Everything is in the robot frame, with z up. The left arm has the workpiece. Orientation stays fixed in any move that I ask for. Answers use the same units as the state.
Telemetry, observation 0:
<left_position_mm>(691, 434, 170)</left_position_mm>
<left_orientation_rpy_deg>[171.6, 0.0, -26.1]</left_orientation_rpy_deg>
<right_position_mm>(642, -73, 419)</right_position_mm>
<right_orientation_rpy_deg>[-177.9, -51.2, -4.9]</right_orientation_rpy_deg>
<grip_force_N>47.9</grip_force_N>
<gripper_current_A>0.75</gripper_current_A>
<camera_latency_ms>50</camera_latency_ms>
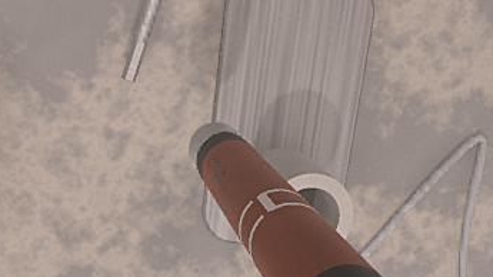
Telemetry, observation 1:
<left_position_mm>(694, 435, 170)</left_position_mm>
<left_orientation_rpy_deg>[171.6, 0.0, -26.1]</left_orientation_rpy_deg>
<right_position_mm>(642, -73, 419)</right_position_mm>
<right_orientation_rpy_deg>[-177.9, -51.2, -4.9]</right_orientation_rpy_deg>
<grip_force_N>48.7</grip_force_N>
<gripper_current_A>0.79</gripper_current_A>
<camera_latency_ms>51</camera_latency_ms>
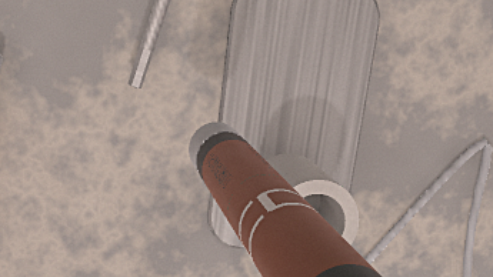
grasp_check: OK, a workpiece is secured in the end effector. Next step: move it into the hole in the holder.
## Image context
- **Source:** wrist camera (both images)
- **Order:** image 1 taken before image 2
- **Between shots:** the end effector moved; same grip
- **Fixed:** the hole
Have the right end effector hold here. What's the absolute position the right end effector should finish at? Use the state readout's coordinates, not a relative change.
(642, -73, 419)
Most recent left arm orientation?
[171.6, 0.0, -26.1]
